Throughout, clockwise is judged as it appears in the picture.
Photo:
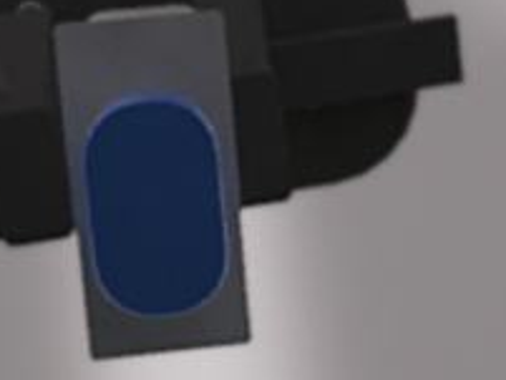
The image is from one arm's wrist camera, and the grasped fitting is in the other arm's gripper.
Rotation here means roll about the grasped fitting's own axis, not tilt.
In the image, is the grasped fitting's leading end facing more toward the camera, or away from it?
Toward
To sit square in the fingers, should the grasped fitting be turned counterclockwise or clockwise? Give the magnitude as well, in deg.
4° counterclockwise
